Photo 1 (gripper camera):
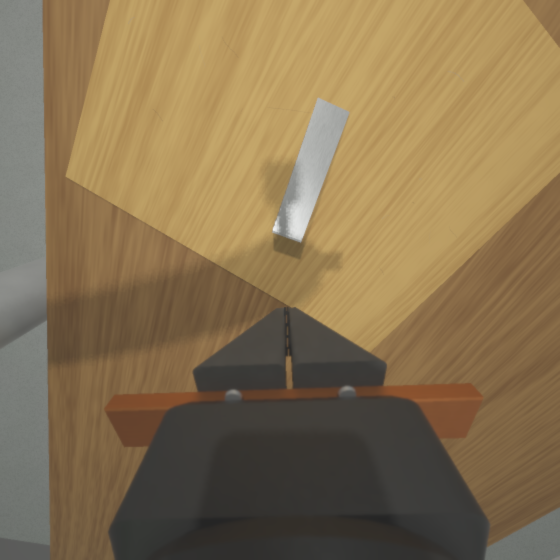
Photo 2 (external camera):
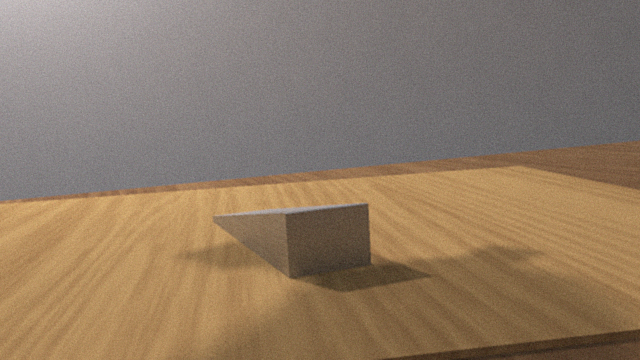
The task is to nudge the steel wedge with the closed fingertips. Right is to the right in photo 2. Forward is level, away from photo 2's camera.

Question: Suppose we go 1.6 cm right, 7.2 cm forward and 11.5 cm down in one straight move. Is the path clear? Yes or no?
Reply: Yes
